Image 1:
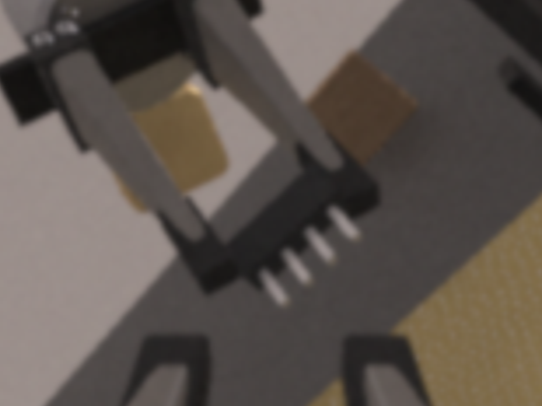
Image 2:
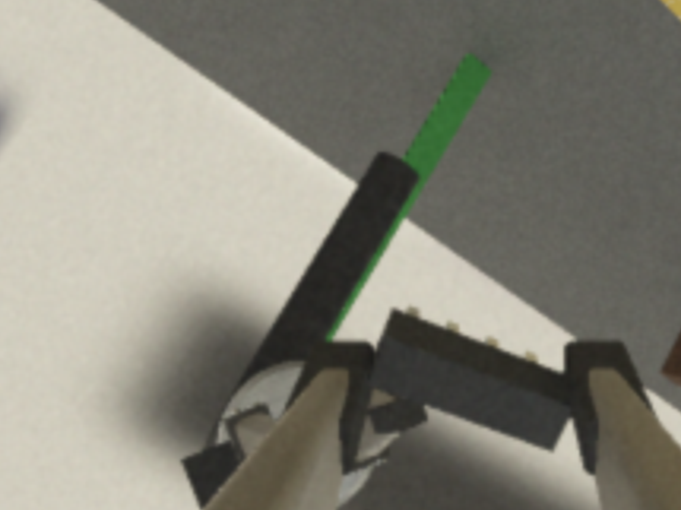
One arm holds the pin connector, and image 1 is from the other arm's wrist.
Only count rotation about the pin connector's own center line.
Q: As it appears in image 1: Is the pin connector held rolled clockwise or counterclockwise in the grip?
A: counterclockwise
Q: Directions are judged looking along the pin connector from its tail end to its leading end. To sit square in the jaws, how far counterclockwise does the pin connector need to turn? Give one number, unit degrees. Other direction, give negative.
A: 23
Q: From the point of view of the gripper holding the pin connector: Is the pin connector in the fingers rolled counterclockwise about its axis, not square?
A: no
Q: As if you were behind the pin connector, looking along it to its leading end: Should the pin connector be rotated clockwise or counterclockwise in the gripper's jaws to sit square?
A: counterclockwise
